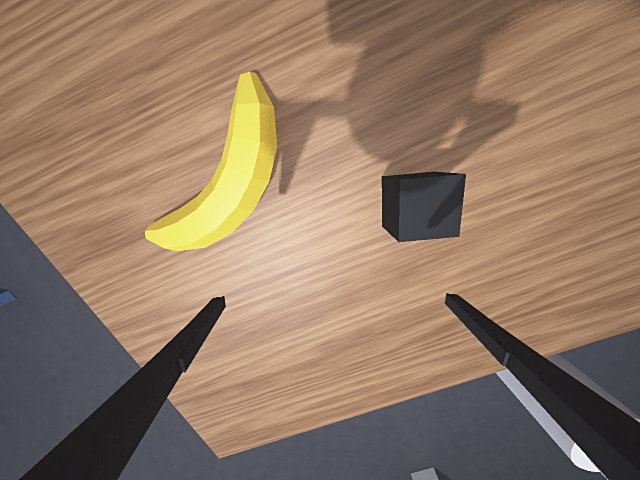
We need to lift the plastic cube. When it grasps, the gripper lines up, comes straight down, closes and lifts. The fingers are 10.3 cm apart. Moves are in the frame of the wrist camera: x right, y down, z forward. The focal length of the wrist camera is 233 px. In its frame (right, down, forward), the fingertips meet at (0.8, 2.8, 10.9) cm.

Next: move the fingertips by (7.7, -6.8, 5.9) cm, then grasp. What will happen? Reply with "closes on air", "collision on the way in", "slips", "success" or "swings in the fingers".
success

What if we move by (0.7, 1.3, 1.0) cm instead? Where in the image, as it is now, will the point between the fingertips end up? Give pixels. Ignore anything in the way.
(348, 320)

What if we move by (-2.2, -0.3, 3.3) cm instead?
(296, 280)

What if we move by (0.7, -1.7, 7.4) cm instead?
(338, 253)

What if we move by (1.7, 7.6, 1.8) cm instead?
(365, 431)
